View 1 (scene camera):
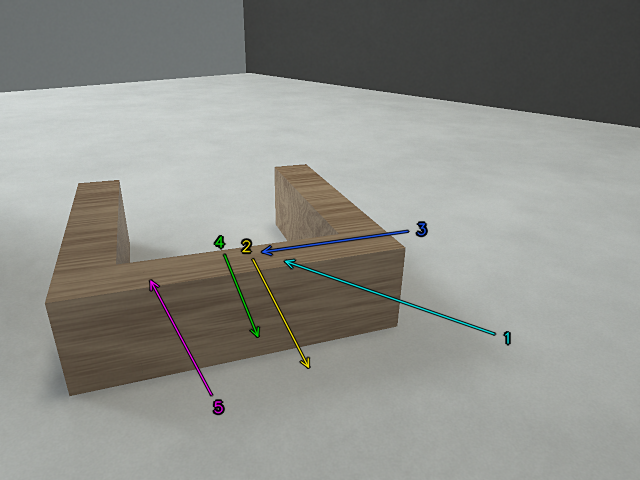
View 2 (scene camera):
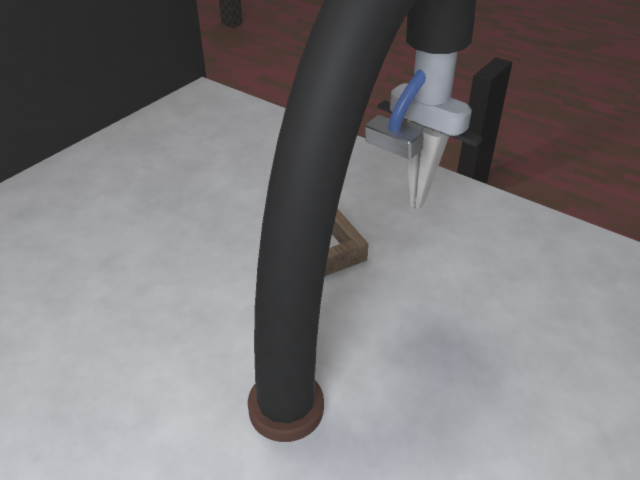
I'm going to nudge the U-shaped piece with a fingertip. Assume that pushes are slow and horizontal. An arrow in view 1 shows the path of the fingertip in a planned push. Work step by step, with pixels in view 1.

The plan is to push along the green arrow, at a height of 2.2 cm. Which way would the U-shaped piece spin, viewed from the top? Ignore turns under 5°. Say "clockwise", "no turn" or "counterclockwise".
Center of mass: [226, 259]
Path: [224, 255] to [257, 336]
Looking along the push, its line passes 0.1 cm right of the center of mass.
That leaves almost no lever to turn it.
Answer: no turn
